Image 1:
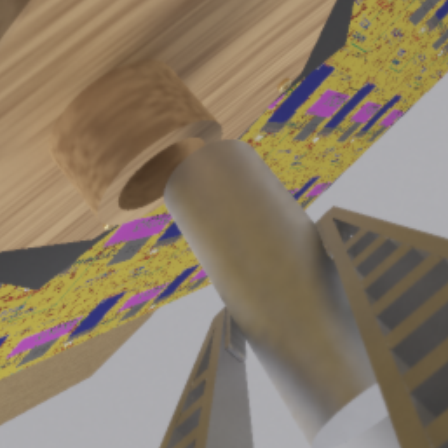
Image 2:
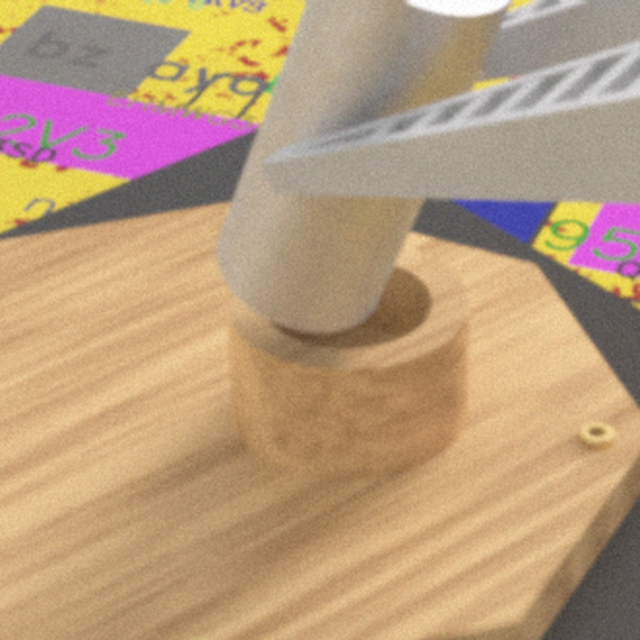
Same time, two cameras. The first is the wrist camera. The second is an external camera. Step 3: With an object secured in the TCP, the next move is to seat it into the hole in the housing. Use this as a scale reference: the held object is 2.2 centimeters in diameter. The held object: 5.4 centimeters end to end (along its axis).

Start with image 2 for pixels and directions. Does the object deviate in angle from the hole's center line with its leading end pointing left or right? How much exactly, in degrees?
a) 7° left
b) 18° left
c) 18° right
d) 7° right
b

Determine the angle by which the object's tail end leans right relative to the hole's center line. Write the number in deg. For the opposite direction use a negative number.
18

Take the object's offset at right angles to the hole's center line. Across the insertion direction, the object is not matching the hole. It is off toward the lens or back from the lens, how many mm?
Toward the lens, 3.7 mm.

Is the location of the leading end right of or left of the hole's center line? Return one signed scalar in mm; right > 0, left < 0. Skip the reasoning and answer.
-6.1

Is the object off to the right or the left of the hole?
It's off to the left.

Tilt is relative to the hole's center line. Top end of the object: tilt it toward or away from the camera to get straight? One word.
away
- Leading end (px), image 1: (212, 181)
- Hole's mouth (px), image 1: (162, 174)
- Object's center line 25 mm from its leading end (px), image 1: (274, 270)
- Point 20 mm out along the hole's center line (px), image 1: (222, 248)
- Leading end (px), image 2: (299, 268)
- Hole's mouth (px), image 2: (348, 302)
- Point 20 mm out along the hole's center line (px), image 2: (345, 169)
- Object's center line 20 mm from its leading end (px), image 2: (344, 158)
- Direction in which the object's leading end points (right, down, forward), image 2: [-0.36, 0.63, 0.69]
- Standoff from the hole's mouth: 7.6 mm
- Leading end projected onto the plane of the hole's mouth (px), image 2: (301, 318)
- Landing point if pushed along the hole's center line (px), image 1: (190, 155)

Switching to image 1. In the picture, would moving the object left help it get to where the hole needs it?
Yes

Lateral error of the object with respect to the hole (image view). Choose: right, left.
Right

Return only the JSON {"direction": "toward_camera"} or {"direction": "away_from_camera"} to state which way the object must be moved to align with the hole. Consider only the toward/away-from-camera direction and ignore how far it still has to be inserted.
{"direction": "toward_camera"}

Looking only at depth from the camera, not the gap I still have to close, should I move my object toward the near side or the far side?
Toward the near side.
